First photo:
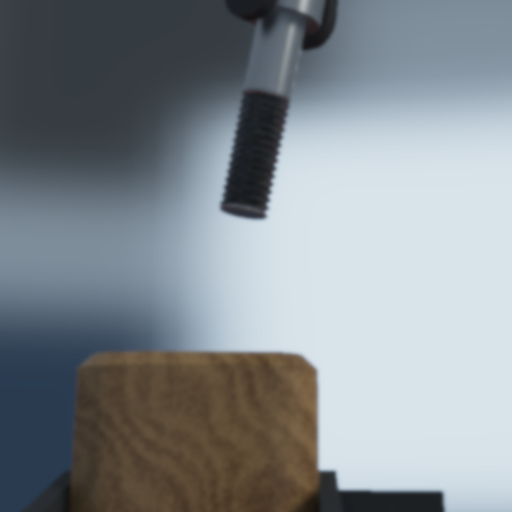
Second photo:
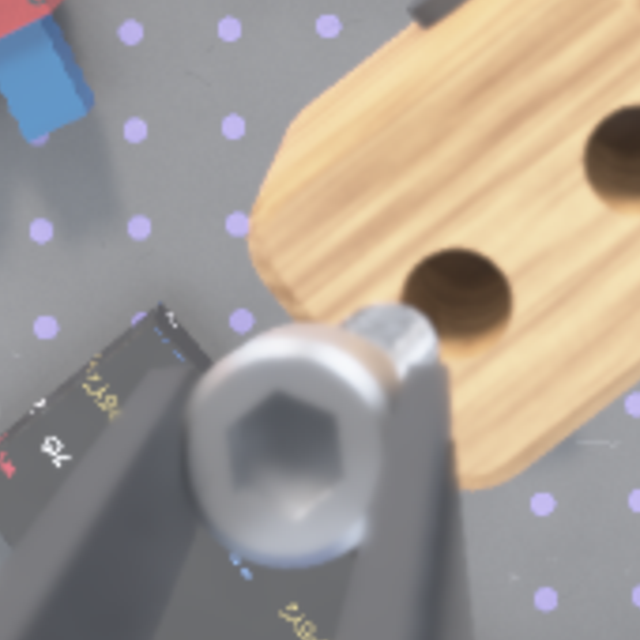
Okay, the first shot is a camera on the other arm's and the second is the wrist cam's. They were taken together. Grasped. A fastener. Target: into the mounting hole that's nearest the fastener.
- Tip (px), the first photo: (243, 214)
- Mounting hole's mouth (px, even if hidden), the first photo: (205, 375)
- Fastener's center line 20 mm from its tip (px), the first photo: (267, 92)
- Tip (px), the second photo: (385, 357)
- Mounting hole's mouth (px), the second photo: (456, 303)
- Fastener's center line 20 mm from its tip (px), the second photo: (341, 400)
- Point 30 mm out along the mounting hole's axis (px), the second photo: (441, 429)
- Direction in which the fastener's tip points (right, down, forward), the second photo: [0.10, 0.10, 0.99]
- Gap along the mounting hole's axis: 25 mm
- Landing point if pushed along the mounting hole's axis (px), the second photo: (404, 261)
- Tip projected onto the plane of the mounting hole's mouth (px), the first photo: (240, 376)
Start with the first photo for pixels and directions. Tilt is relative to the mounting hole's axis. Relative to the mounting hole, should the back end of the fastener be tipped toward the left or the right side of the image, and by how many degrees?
Toward the left side, 10.3 degrees
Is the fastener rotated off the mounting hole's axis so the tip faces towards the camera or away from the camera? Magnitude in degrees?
3.6° away
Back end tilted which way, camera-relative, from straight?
Toward the camera.
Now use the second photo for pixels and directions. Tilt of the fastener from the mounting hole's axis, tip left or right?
Right
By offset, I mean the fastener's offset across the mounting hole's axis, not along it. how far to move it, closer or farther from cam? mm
farther, 3 mm
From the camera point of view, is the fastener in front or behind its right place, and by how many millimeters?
In front, 3 mm
